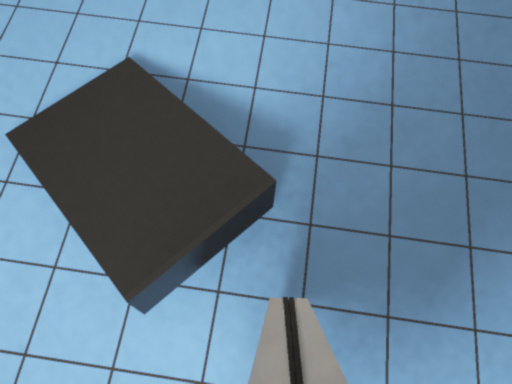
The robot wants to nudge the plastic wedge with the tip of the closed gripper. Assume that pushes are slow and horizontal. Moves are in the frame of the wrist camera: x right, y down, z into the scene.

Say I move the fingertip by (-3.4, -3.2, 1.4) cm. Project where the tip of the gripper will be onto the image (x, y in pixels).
(175, 204)

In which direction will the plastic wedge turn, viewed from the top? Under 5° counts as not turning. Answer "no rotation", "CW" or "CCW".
no rotation
